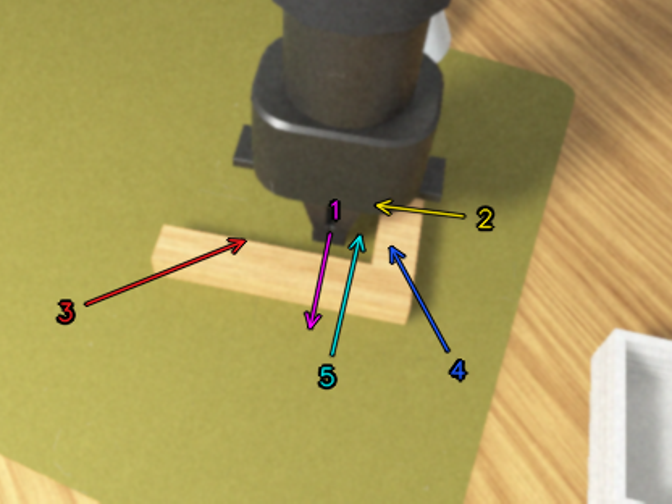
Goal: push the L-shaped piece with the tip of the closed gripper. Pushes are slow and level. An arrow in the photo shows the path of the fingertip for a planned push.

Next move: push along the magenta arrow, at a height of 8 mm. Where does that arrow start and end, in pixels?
From (330, 233) to (310, 327)

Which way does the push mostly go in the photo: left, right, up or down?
down

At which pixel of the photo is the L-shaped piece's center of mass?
(327, 250)

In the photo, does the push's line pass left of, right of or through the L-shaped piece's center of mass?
Through it

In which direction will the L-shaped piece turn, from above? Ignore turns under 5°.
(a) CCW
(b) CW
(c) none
c
